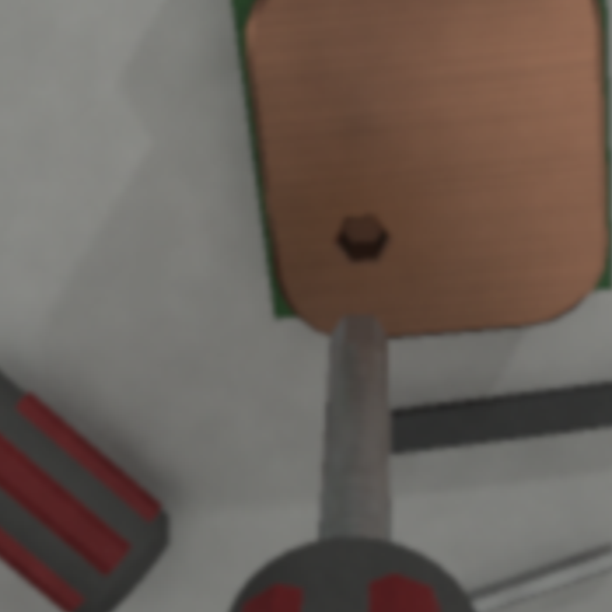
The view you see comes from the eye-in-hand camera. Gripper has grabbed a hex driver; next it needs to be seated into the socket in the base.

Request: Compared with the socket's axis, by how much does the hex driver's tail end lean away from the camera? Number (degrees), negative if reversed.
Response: -1
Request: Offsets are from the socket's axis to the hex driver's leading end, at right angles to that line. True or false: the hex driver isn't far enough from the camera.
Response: True
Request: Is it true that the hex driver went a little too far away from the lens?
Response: No
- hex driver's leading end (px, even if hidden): x=358, y=335
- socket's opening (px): x=362, y=241
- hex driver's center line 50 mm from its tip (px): x=354, y=542
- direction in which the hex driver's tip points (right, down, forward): [0.01, -0.47, 0.88]
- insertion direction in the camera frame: [0.01, -0.49, 0.87]
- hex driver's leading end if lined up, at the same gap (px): x=360, y=361
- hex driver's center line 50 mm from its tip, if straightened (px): x=355, y=549
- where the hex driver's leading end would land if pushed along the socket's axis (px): x=361, y=218
